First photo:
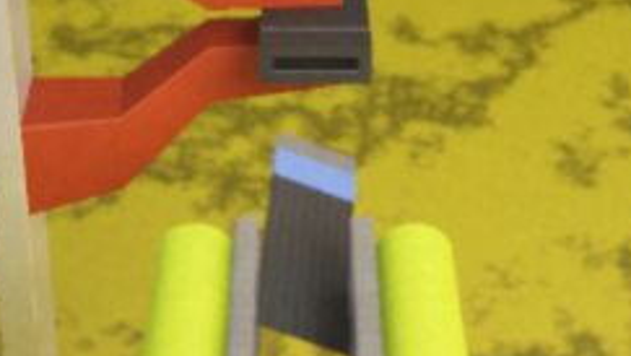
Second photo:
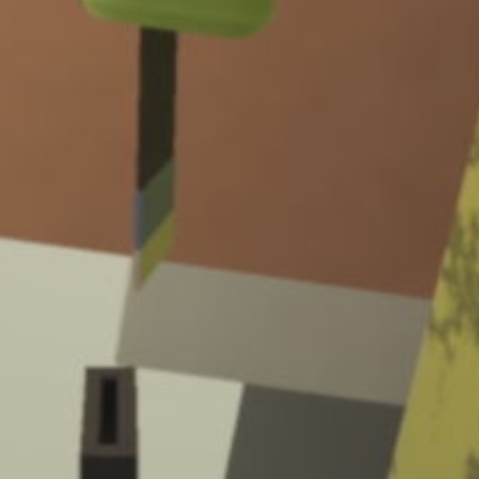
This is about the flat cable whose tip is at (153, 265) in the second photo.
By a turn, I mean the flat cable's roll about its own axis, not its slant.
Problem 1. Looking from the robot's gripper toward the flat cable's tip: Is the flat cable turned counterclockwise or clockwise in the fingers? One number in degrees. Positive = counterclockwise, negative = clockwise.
-21
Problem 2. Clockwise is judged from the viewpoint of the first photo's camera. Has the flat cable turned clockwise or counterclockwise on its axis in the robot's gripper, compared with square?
clockwise
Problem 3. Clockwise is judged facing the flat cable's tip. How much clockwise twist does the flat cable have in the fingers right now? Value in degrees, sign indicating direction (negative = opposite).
-21
